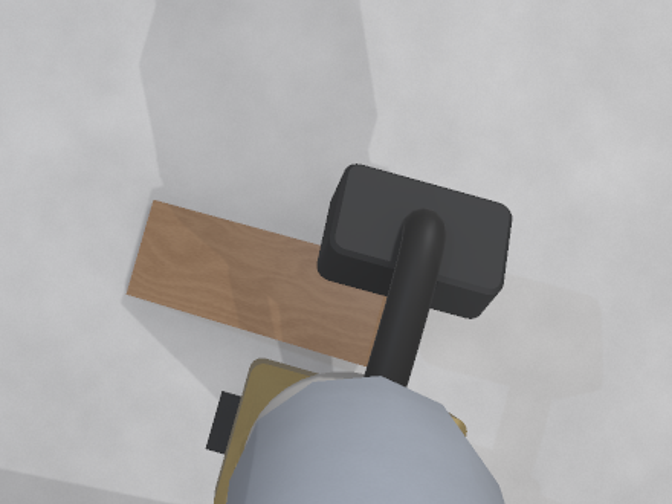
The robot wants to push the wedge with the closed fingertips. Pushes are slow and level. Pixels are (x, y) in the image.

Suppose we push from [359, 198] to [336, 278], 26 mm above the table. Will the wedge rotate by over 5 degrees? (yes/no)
yes
